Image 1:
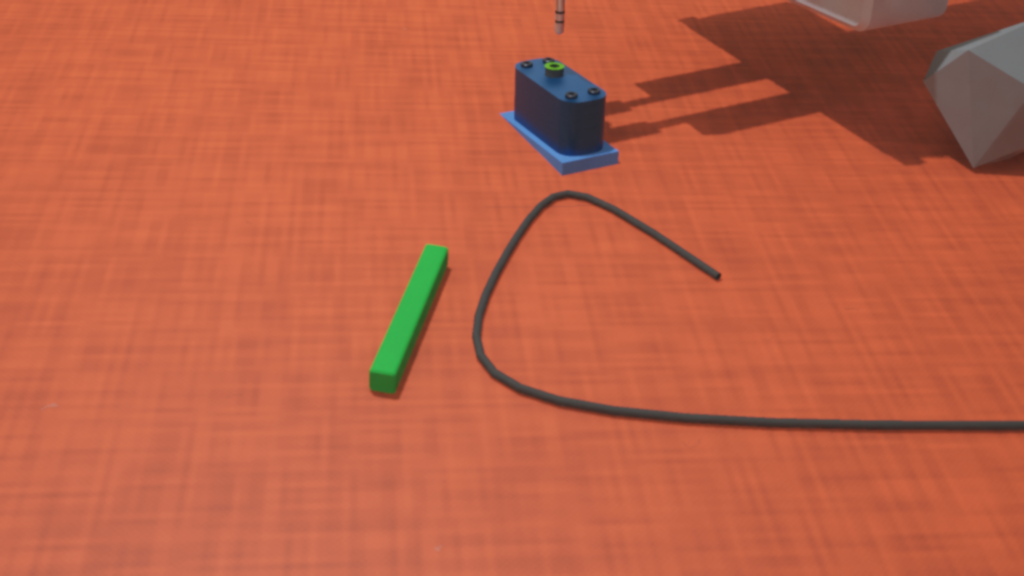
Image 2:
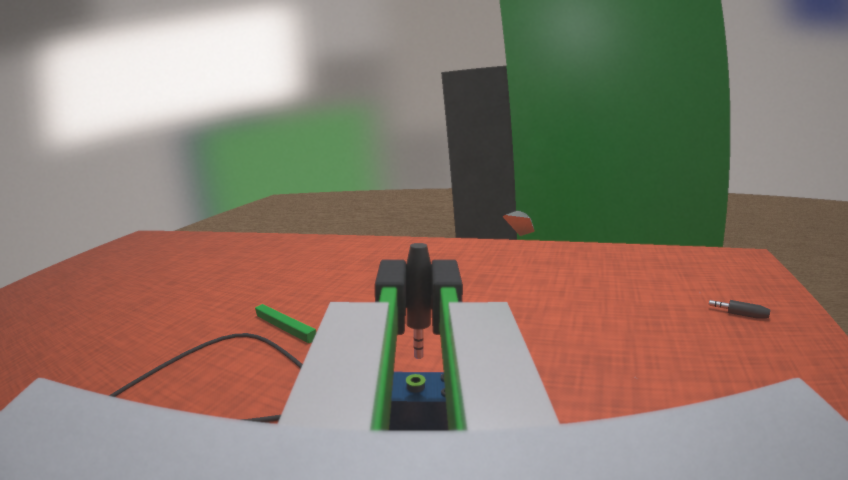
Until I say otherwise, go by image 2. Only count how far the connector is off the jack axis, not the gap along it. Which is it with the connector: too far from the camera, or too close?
Too close to the camera, 2 mm.

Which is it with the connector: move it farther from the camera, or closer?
Move it farther from the camera, 2 mm.

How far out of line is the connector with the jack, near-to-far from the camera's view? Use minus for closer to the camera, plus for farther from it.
-2 mm

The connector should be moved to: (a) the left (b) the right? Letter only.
a
